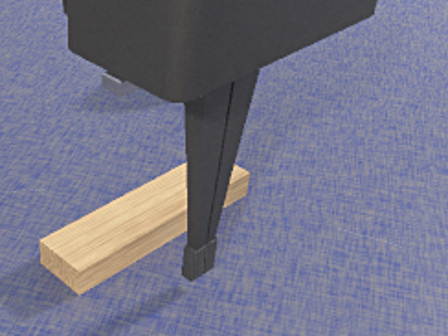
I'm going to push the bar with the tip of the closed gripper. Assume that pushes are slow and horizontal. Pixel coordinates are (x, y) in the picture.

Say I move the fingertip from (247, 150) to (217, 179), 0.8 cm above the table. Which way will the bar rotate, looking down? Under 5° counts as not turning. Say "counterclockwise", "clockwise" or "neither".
neither
